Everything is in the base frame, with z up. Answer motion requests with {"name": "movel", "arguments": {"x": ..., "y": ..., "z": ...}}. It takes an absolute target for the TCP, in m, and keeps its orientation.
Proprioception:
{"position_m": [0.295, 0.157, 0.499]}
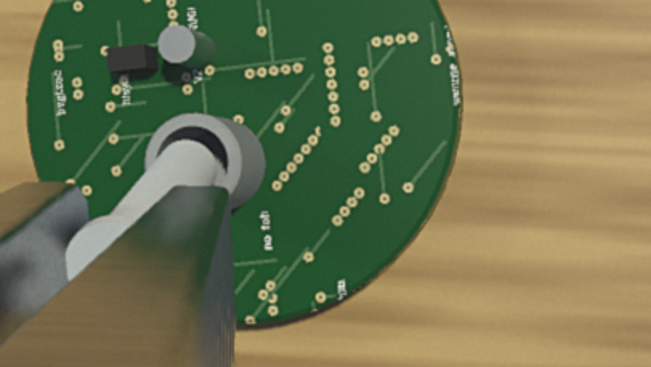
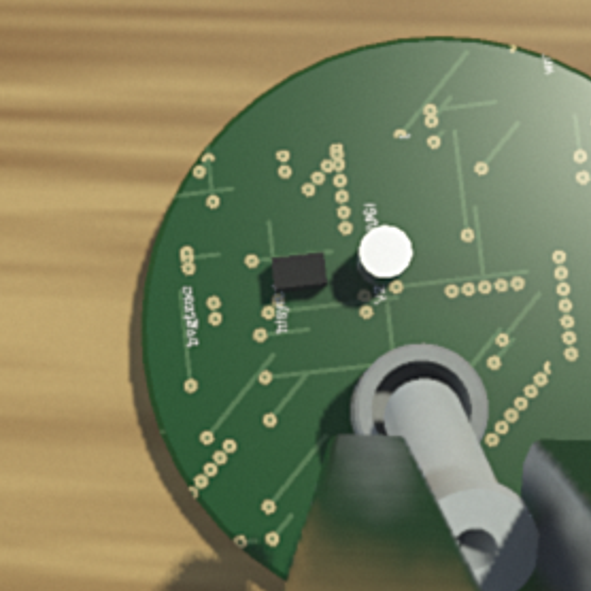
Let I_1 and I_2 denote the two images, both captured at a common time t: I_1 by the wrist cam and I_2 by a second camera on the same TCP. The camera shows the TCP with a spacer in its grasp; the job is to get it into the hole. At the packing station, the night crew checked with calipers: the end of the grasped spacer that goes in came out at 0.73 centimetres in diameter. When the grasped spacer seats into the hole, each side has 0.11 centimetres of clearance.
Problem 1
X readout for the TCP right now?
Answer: 0.295 m
